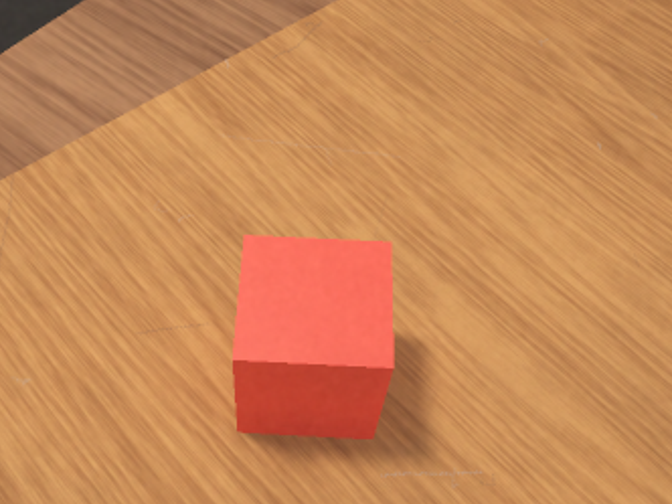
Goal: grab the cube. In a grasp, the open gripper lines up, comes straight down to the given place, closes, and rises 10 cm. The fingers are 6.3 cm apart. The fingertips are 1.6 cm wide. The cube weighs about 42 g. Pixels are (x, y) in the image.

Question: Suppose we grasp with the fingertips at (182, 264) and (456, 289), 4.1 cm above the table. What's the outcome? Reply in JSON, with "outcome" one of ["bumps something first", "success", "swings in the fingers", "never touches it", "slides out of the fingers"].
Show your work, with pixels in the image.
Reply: Way in: clear.
Between the pads: nothing. They close 0.5 cm short of it.
Answer: {"outcome": "never touches it"}
